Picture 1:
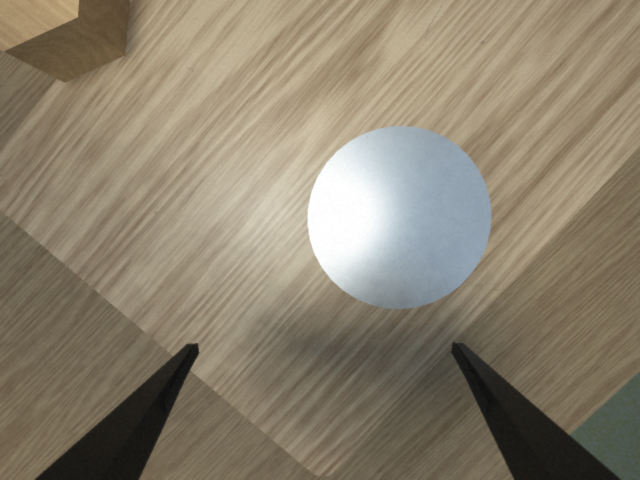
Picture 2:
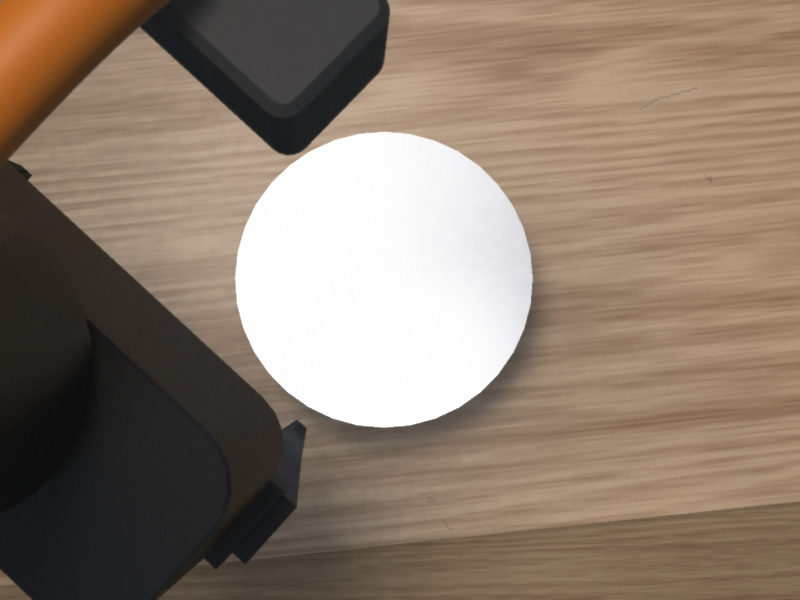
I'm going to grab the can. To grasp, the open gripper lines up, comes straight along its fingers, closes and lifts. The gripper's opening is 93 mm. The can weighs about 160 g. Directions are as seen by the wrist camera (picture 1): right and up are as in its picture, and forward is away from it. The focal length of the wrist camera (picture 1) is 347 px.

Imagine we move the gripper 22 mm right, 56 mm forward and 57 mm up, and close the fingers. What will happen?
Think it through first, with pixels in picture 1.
Open fingertips: (276, 206) and (452, 205)
Their height above the table: 12 mm
Way in: a finger hits the can at (470, 221).
Answer: A finger hits the can on the way in.

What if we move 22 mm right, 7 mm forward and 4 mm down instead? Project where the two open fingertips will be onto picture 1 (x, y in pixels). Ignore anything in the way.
(261, 351) and (500, 351)

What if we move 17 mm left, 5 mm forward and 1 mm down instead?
(158, 346) and (402, 345)

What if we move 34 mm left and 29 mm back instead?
(41, 379) and (368, 379)

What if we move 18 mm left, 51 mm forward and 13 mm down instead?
(198, 342) and (379, 341)

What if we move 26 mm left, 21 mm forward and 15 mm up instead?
(154, 298) and (371, 297)
